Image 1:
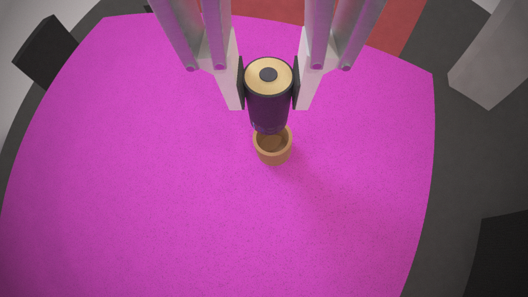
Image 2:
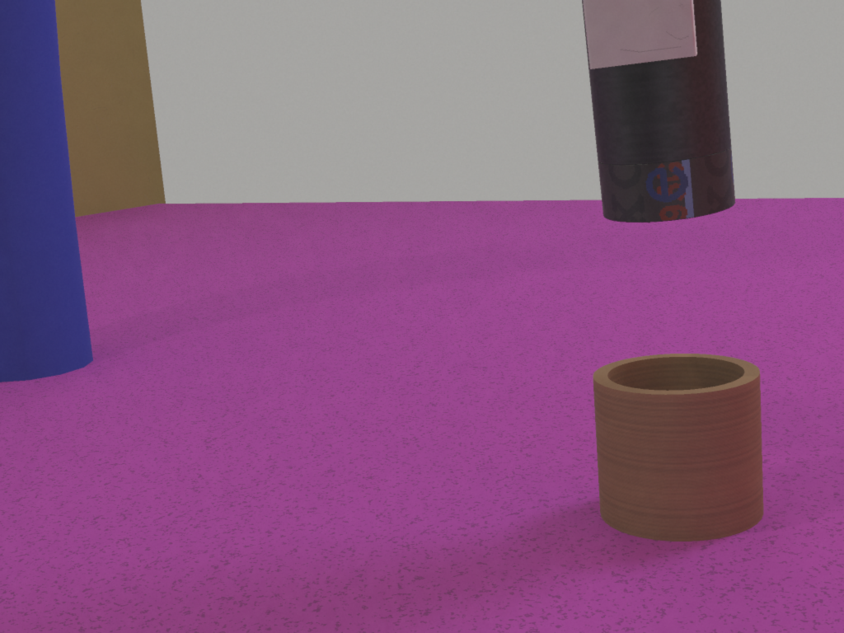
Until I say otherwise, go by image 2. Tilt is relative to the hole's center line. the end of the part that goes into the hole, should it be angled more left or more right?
left
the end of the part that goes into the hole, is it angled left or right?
right
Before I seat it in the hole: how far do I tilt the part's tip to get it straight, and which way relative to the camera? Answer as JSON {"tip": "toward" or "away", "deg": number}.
{"tip": "toward", "deg": 3.5}
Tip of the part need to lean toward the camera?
Yes
